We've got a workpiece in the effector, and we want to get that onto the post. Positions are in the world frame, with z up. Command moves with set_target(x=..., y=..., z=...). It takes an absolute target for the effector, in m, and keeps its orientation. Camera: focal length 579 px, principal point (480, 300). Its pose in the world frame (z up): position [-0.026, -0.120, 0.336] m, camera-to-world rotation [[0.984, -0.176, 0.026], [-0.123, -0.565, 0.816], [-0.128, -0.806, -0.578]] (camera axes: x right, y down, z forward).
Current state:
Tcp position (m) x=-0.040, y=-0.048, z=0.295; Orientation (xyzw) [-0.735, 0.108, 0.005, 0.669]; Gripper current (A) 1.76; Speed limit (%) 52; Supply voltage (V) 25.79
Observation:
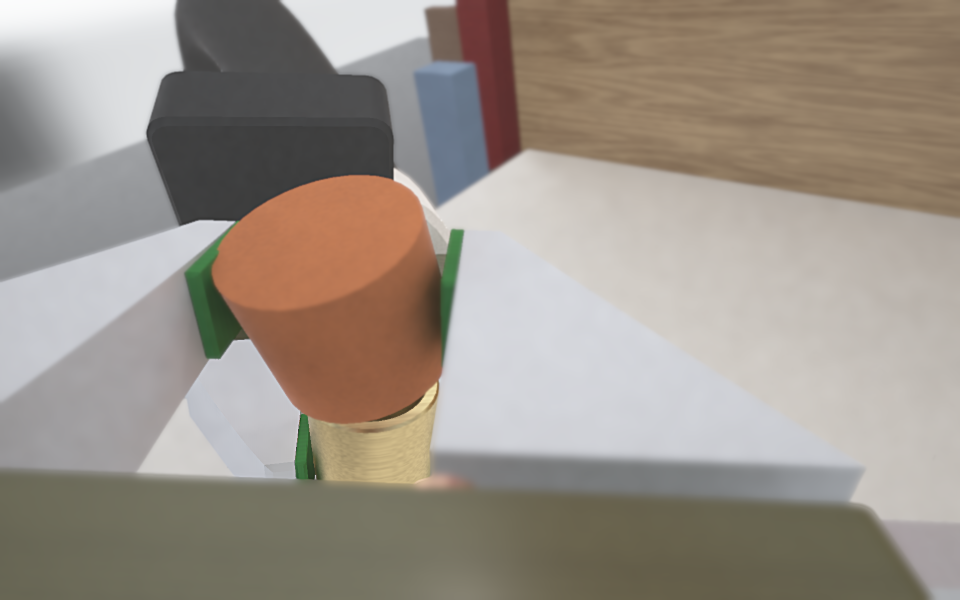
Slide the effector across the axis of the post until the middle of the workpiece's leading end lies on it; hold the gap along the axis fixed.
set_target(x=-0.040, y=-0.043, z=0.295)
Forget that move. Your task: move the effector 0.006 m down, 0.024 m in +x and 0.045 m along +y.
set_target(x=-0.016, y=-0.003, z=0.289)
